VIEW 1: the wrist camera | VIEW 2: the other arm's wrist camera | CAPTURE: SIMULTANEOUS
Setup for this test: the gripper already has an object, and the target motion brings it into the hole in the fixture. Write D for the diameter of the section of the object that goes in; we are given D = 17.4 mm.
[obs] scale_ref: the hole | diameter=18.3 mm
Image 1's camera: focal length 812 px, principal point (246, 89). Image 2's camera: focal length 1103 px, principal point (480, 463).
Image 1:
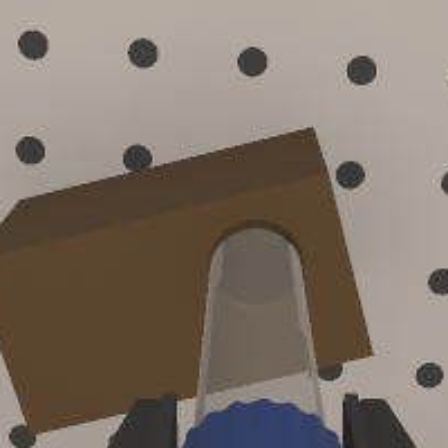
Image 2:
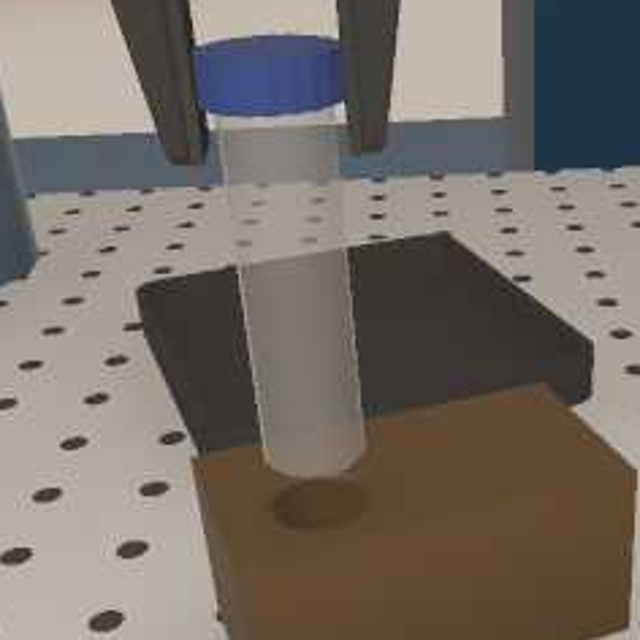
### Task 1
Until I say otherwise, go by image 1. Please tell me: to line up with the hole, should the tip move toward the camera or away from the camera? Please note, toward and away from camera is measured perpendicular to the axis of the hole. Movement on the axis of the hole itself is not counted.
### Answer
Away
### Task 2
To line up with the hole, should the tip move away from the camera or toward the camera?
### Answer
Away
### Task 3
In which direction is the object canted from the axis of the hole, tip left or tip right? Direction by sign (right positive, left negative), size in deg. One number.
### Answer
0
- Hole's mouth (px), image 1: (256, 266)
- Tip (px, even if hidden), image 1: (255, 269)
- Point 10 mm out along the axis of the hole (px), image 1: (256, 287)
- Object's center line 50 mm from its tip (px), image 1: (259, 427)
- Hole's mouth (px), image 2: (320, 499)
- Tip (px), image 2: (315, 454)
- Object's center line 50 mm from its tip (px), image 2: (281, 169)
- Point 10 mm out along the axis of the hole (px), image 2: (314, 452)
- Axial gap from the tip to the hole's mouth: 12.1 mm
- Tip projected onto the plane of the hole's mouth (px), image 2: (322, 512)
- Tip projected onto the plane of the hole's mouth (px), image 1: (255, 244)
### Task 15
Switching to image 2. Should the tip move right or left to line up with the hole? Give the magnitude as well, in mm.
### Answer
Left, 0.1 mm
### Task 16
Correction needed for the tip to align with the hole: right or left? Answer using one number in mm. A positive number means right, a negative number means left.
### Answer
-0.1
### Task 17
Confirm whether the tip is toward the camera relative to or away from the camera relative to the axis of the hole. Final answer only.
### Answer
Toward
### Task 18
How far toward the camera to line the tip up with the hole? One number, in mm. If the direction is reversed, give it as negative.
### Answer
-4.7
